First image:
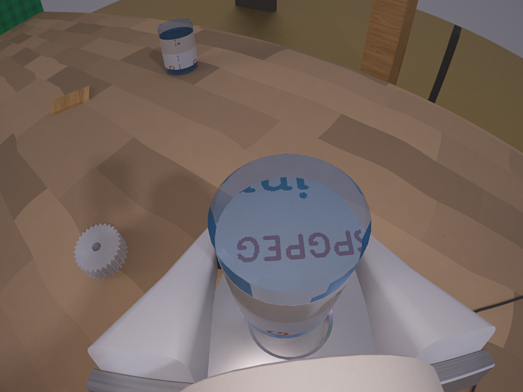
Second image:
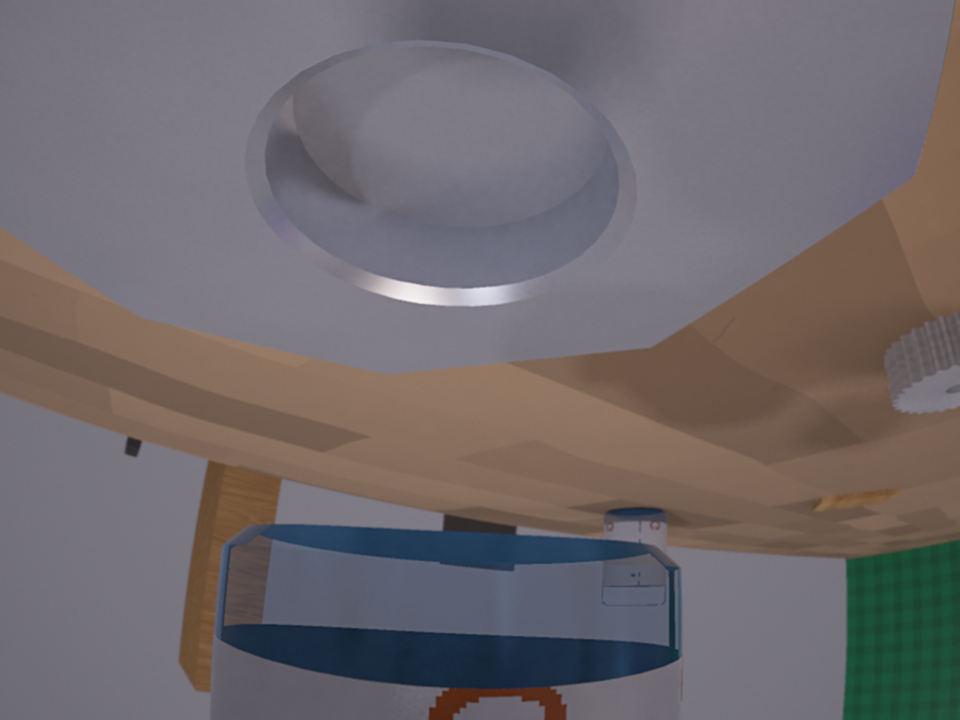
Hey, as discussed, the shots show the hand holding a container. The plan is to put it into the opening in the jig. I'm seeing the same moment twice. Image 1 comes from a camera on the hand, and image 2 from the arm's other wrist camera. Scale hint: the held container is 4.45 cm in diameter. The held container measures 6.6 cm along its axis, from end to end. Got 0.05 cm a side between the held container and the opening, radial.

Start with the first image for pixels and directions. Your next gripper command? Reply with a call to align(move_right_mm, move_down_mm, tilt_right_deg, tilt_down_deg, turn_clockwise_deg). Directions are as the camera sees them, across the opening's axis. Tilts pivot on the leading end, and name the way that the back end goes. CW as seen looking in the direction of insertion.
align(5.8, 2.6, 2, 0, 0)
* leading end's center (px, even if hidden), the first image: x=284, y=291
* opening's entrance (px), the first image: x=290, y=318
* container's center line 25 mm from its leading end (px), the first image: x=286, y=270
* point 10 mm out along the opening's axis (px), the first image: x=292, y=313
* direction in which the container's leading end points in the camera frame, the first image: [0.05, 0.61, 0.79]
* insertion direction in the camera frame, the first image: [0.01, 0.61, 0.79]
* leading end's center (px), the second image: x=452, y=552
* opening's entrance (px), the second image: x=436, y=207
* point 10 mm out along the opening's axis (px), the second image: x=426, y=273
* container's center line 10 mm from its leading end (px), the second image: x=447, y=650
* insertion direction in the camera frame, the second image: [0.07, -0.91, 0.41]
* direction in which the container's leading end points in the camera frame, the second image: [0.04, -0.91, 0.41]
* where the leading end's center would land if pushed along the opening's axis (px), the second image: x=481, y=223
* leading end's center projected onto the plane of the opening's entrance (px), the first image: x=280, y=314
